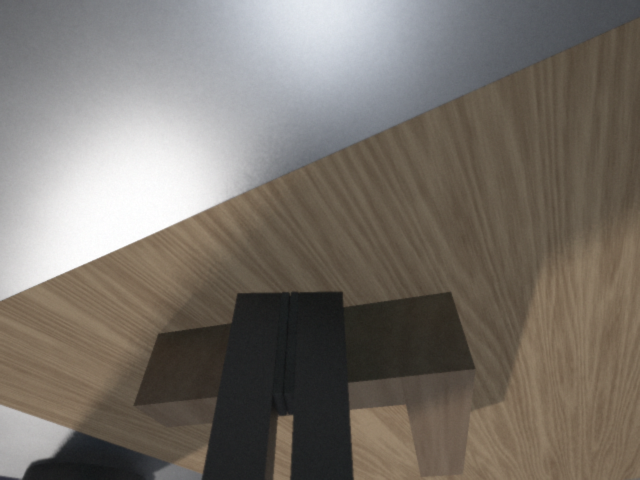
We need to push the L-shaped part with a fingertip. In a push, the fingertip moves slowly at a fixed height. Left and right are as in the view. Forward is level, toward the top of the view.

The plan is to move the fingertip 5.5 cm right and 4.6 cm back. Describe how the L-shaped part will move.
It slides, and turns clockwise by about 15° (seen from above).

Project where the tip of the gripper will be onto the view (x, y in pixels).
[440, 373]

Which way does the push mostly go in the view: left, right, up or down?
right
